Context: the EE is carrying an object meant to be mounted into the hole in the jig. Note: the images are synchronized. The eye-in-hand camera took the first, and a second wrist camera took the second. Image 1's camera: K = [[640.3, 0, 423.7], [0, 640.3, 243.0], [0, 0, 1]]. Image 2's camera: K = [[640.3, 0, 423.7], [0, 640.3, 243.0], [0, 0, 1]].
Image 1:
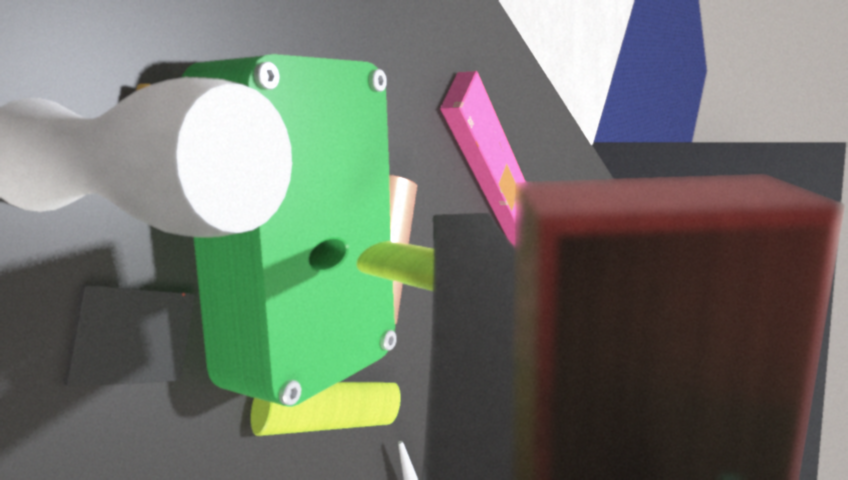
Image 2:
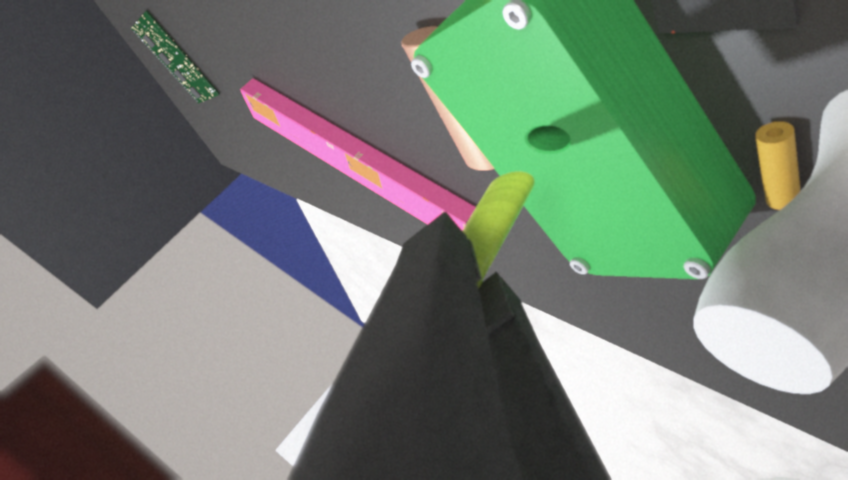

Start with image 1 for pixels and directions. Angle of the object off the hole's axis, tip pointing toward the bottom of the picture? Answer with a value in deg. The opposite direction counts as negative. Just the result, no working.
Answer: -4
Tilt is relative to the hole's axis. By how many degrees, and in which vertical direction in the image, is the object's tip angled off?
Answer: 4° up
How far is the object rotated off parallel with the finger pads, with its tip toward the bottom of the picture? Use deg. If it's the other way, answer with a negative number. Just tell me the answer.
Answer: 5
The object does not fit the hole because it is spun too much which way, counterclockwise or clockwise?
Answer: counterclockwise
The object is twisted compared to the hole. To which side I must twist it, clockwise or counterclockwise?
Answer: Clockwise
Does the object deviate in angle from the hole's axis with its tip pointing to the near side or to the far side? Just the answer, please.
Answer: Far side
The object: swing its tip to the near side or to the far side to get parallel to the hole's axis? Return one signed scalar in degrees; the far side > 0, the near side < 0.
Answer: -17
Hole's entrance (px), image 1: [329, 254]
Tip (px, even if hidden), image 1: [379, 257]
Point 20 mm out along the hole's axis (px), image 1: [384, 261]
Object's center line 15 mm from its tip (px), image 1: [414, 264]
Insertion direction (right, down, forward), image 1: [-0.85, -0.08, 0.53]
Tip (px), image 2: [511, 186]
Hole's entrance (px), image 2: [546, 139]
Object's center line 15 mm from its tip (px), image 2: [490, 222]
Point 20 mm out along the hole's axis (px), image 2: [506, 188]
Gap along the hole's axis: 18.2 mm
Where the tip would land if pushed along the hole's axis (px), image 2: [547, 142]
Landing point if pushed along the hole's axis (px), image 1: [330, 251]
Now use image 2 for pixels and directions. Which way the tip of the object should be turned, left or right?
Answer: It should be turned to the right.
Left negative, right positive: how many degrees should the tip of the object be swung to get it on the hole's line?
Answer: 7°
